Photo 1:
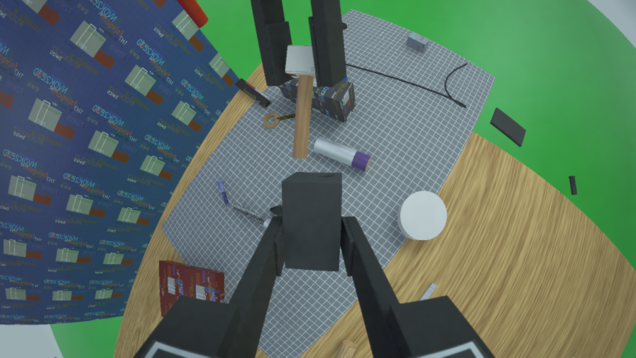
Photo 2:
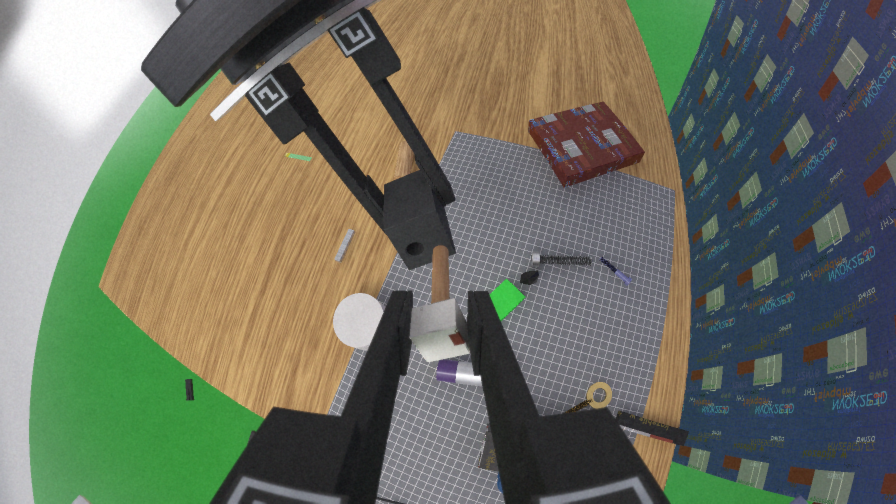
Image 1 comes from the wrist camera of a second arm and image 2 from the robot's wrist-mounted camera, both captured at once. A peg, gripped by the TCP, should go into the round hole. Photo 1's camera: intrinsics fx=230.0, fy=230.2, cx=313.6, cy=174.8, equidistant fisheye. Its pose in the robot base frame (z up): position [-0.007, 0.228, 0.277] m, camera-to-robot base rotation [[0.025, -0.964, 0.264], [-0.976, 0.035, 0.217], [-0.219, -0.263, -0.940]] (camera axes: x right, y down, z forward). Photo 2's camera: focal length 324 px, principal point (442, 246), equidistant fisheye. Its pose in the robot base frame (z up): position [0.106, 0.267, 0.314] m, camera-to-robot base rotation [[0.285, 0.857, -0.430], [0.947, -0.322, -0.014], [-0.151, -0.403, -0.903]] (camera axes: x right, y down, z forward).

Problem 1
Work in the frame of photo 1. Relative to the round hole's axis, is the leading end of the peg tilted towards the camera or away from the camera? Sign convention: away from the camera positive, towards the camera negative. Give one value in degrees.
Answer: 7
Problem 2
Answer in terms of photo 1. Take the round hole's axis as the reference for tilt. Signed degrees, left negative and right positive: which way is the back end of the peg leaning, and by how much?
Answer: +5°
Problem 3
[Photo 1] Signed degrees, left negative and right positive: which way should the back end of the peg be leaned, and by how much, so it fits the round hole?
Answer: -5°
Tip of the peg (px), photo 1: (299, 157)
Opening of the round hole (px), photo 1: (325, 175)
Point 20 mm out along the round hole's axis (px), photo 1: (325, 139)
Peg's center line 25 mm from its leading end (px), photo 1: (303, 111)
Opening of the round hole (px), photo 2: (415, 250)
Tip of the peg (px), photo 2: (440, 251)
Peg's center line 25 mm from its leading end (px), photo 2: (440, 284)
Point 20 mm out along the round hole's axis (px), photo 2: (418, 275)
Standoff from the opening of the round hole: 10.2 mm
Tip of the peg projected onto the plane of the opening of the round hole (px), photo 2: (438, 239)
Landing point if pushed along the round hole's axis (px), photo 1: (299, 175)
